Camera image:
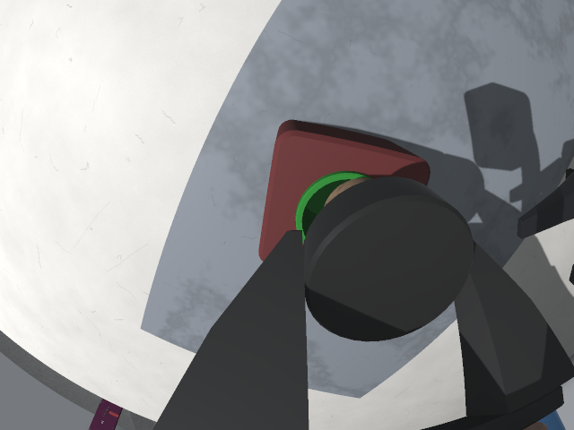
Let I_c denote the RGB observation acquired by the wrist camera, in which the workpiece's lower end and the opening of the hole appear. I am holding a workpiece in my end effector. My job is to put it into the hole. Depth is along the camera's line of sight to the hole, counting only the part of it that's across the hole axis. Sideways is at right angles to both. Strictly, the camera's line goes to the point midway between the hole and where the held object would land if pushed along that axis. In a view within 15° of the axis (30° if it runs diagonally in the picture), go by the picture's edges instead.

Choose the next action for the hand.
Move the workpiece 6 mm to the left and 2 mm away from the viewer. Then push it straight in.

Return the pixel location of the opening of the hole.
(345, 220)

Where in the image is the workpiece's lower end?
(360, 214)

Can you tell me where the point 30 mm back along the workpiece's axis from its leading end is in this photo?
(386, 262)

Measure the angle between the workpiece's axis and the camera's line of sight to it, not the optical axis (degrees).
29.0°

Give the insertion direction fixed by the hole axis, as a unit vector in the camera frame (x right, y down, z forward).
[0.00, -0.42, 0.91]

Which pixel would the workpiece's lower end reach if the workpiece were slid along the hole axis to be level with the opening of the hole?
(357, 209)

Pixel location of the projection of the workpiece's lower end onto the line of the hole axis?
(347, 225)
